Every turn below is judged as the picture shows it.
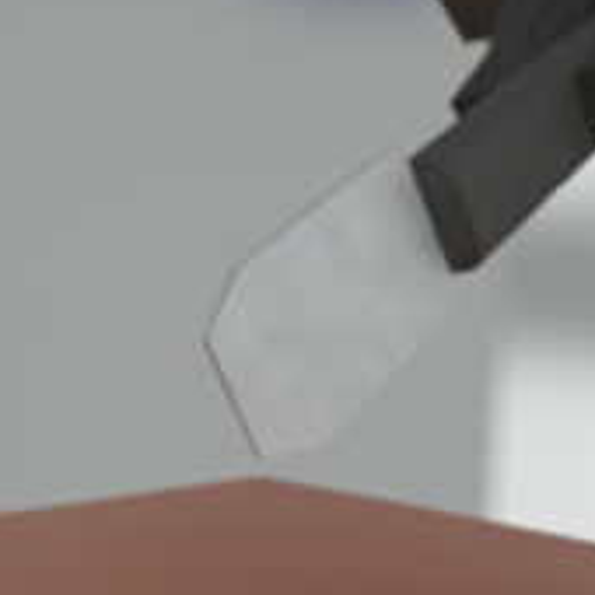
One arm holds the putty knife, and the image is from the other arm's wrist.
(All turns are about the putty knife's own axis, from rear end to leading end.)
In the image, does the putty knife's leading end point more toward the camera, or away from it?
toward
